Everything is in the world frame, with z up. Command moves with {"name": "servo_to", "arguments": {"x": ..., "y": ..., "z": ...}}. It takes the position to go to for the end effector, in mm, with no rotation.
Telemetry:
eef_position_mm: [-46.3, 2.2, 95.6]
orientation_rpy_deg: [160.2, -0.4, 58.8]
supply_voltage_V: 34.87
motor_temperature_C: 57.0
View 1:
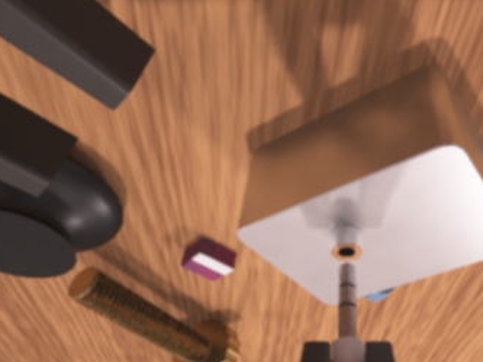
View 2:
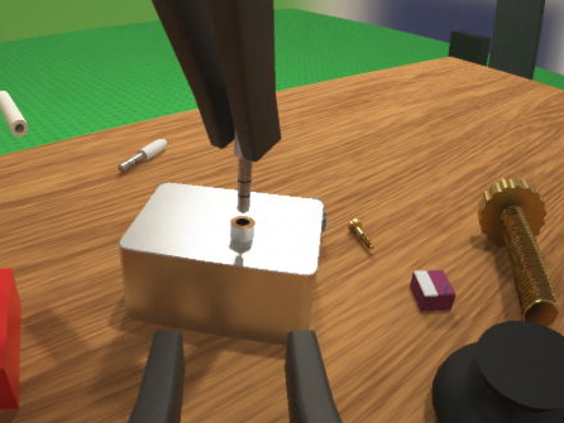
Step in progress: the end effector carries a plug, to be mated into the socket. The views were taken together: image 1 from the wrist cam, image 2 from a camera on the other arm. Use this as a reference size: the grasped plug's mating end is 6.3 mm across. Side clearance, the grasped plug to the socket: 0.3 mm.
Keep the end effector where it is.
{"name": "servo_to", "arguments": {"x": -46.3, "y": 2.2, "z": 95.6}}

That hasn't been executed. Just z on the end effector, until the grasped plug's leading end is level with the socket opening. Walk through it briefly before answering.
Now at [-46.3, 2.2, 95.6]
Move by [0.0, 0.0, -6.1]
x: -46.3 + 0.0 = -46.3
y: 2.2 + 0.0 = 2.2
z: 95.6 - 6.1 = 89.5
=> {"name": "servo_to", "arguments": {"x": -46.3, "y": 2.2, "z": 89.5}}
